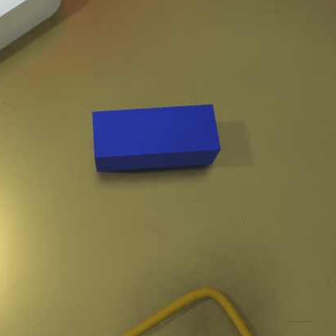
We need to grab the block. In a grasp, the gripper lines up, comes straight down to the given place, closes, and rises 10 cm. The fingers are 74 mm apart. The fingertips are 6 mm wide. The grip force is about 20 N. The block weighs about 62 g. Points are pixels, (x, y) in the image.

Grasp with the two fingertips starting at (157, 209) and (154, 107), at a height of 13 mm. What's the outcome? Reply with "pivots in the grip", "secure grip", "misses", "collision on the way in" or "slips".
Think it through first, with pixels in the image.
Way in: clear.
The fingers overlap it by 13 mm from their tips.
Width at the pads: 32 mm
Once gripped, the pads press on it head-on.
Weight: about 62 g
Center of mass: (153, 138), 1 mm horizontally from the middle of where it's gripped
The pads can hold that.
Answer: secure grip
